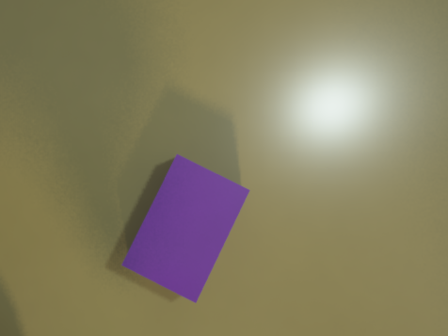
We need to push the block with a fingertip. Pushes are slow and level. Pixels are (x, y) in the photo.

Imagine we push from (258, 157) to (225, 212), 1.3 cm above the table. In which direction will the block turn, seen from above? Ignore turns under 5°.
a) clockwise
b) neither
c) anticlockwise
a
